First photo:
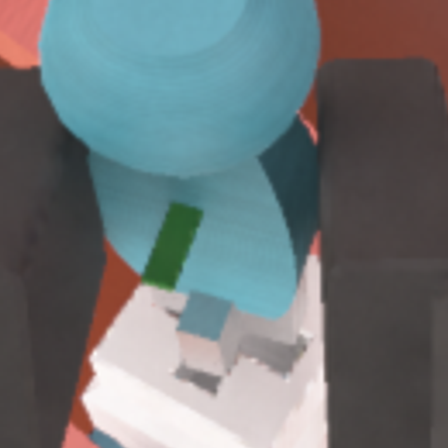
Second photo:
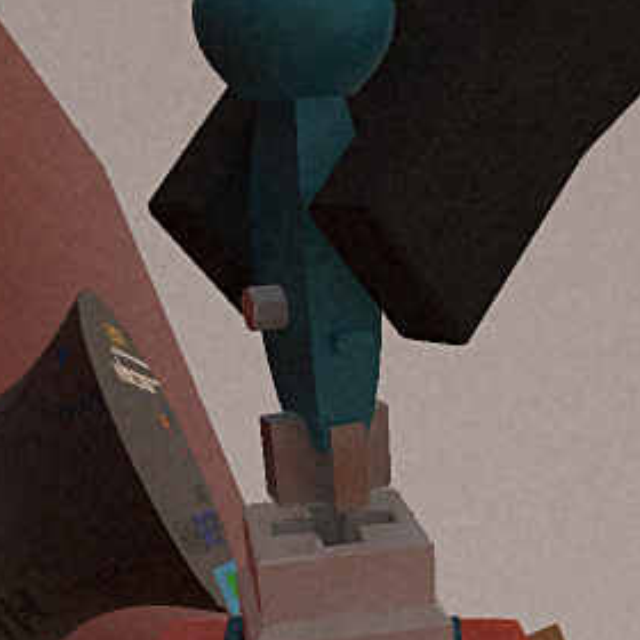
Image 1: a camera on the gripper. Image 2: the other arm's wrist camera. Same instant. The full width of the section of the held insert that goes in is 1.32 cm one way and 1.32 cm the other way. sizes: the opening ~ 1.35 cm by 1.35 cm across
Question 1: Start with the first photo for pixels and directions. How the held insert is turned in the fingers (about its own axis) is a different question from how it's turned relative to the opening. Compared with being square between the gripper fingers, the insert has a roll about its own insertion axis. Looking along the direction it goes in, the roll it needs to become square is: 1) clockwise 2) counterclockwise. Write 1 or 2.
2
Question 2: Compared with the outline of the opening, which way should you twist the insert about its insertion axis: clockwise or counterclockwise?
Twist it clockwise.
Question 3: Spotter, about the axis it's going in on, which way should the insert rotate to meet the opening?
Clockwise
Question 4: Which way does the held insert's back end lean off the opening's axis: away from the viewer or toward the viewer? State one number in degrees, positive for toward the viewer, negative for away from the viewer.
0
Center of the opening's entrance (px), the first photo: (233, 320)
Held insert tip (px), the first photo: (231, 307)
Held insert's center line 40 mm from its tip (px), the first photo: (187, 78)
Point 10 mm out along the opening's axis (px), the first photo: (224, 276)
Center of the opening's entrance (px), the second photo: (332, 521)
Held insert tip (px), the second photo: (330, 492)
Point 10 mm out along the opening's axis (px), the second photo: (325, 432)
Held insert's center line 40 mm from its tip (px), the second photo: (298, 74)
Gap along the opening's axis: 3.3 mm
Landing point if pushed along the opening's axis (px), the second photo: (332, 521)
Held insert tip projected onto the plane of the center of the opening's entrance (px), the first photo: (234, 321)
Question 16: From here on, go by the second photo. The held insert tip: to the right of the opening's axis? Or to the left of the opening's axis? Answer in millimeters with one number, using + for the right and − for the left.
0.0
